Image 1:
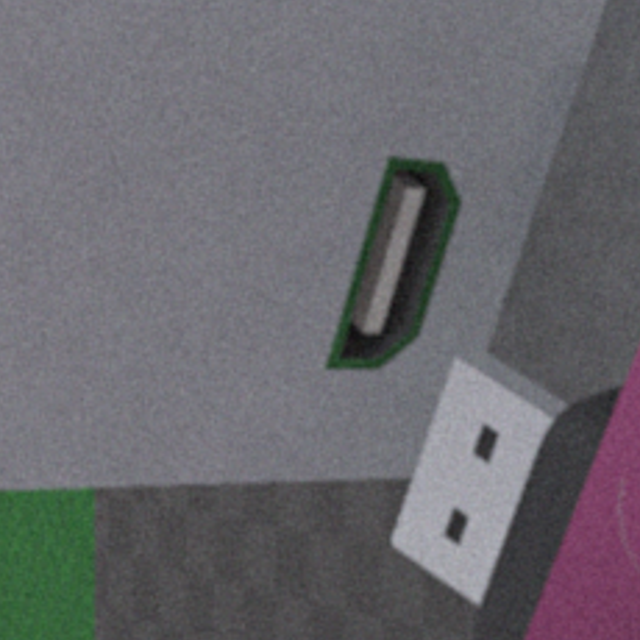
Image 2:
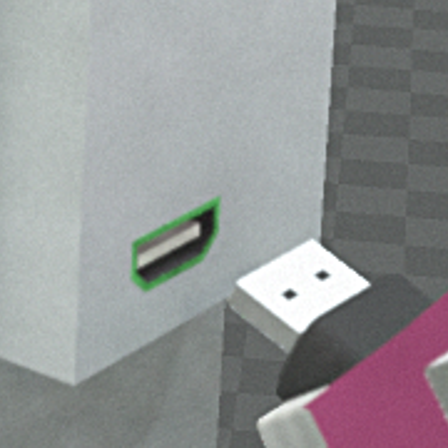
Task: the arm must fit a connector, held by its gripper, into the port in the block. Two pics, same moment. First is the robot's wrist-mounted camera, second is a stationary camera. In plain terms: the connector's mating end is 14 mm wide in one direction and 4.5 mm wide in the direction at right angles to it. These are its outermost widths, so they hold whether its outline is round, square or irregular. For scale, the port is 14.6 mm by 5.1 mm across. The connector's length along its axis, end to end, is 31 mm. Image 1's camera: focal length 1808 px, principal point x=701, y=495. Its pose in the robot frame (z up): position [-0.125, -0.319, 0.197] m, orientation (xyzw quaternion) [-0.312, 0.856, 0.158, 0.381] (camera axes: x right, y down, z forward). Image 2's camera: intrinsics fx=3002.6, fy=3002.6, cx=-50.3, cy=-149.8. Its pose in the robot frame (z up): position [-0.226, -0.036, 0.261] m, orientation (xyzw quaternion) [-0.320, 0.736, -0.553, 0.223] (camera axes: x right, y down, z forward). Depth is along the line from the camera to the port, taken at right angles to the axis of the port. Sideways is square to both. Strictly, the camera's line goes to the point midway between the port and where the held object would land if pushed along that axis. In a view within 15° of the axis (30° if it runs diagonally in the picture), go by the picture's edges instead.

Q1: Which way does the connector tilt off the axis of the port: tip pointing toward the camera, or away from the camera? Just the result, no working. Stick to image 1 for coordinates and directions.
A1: toward
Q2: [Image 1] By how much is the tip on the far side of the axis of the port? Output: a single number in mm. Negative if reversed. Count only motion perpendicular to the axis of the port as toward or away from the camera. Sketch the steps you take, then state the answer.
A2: Image 1: tip at x=441, y=443, port at x=398, y=267
Image 2: tip at x=265, y=276, port at x=175, y=247
Let g be the gap along the axis, d the offset away from image 1's camera, and s the offset to the right in image 1
s ≈ -5.7 mm
In image 1 it looks 9.9 mm out along the axis: 0.65 g + 0.76 d + 0.03 s = 9.9
In image 2 it looks 9.5 mm out along the axis: 0.86 g - 0.09 d + 0.5 s = 9.5
Solving: g = 14.5 mm, d = 0.9 mm
=> +0.9
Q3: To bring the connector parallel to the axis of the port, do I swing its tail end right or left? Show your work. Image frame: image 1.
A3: Tip at x=441, y=443
10 mm back along its center line: x=562, y=524
If it were straight, that would be at x=520, y=533
The difference has a component of 36.2 px right
At about 16.35 px/mm, that's 36.2 / 16.35 = 2.2 mm
Its tail end leans asin(2.2 / 10) = 13° that way, so its tip points left
=> left
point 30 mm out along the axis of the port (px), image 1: x=634, y=514
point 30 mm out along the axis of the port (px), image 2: x=423, y=330
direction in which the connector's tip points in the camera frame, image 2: [-0.72, -0.53, 0.45]
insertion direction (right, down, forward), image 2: [-0.78, -0.20, 0.59]
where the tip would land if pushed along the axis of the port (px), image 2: x=149, y=237
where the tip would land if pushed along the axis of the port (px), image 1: x=342, y=330
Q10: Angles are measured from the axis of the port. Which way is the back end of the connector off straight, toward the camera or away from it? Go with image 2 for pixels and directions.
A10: Away from the camera, by 10°.
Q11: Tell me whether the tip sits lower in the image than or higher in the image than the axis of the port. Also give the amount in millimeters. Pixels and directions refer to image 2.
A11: higher, 0.1 mm
